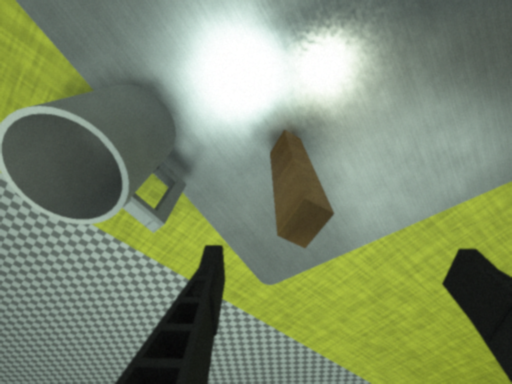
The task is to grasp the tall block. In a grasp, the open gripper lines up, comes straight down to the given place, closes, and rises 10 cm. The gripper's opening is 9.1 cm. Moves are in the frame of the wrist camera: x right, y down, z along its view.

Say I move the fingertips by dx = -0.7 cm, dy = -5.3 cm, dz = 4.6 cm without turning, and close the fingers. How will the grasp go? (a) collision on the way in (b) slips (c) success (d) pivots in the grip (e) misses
b
